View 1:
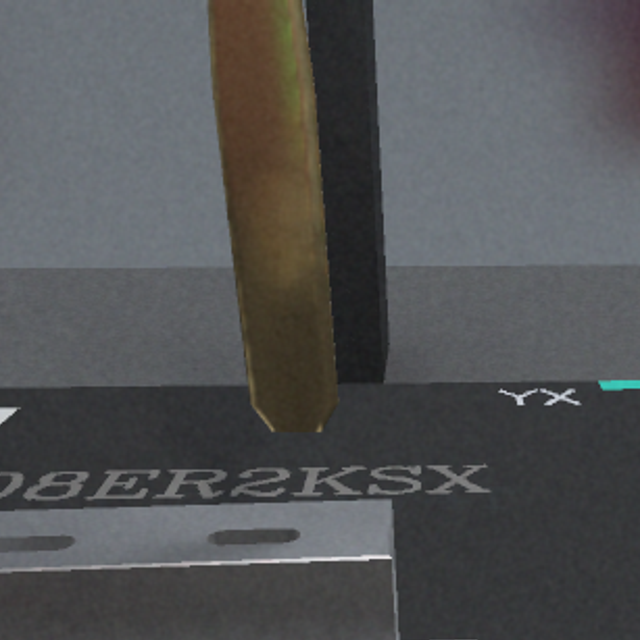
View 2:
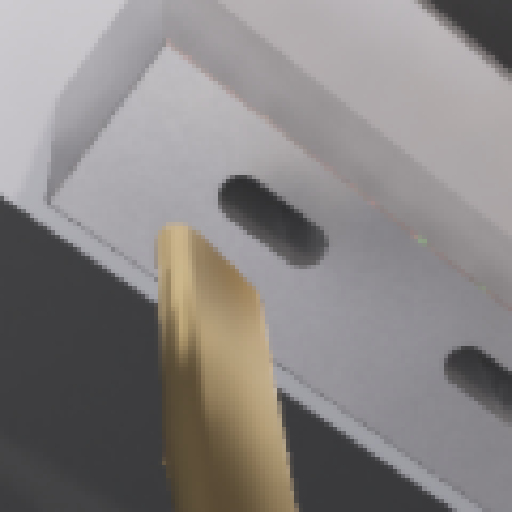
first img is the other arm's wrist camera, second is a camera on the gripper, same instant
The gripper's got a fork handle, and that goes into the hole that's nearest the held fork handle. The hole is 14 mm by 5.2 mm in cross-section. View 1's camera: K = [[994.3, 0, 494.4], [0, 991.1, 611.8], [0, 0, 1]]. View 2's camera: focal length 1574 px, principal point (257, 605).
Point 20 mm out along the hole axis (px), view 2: (288, 298)
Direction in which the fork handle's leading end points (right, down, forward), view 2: [-0.07, -0.57, 0.82]
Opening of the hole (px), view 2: (272, 222)

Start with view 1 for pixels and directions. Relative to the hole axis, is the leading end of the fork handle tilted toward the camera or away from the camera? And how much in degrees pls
0.0 degrees

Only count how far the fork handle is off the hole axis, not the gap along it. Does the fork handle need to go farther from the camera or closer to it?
Closer to the camera, by 1.6 mm.

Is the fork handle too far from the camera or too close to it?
Too far from the camera, by 1.6 mm.
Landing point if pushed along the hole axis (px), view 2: (201, 199)
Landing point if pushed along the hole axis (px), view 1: (306, 527)
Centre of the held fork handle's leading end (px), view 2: (207, 257)

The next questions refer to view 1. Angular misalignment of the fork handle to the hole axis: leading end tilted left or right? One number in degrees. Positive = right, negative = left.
0.0
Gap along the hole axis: 15.7 mm
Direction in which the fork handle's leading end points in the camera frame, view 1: [0.00, 0.87, 0.49]
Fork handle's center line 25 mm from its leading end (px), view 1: (279, 249)
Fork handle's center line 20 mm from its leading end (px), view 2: (216, 345)
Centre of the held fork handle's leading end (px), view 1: (296, 429)
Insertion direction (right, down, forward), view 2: [-0.07, -0.57, 0.82]
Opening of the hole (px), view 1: (253, 536)

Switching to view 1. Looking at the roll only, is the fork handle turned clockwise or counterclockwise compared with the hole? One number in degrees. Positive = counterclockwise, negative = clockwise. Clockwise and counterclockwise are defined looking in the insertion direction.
-7.3

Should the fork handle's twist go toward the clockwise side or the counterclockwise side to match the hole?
counterclockwise
